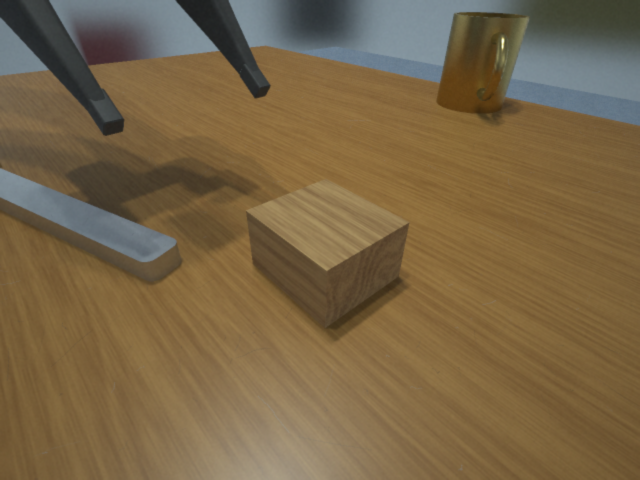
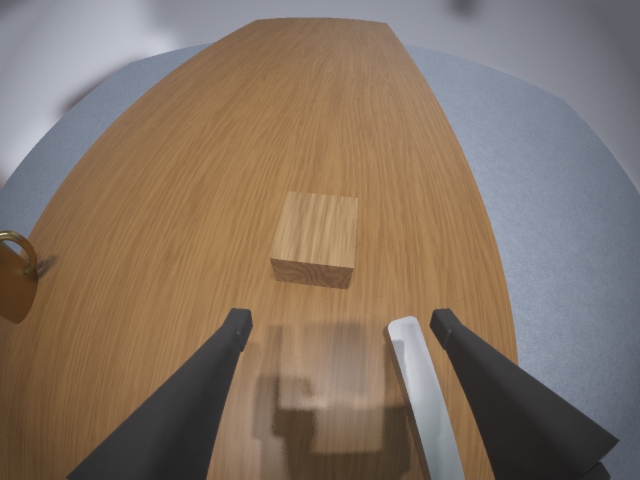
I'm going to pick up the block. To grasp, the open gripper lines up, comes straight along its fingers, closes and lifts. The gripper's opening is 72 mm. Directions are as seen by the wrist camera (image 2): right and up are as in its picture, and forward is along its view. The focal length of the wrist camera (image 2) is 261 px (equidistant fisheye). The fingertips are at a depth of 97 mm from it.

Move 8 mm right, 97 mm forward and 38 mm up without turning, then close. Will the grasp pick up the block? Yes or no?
No

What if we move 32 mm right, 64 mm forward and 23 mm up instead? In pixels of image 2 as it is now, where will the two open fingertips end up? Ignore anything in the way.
[328, 252] and [436, 253]

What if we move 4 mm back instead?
[249, 321] and [434, 321]

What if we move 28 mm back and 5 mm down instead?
[231, 359] and [461, 355]

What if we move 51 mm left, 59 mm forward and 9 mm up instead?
[199, 273] and [309, 278]
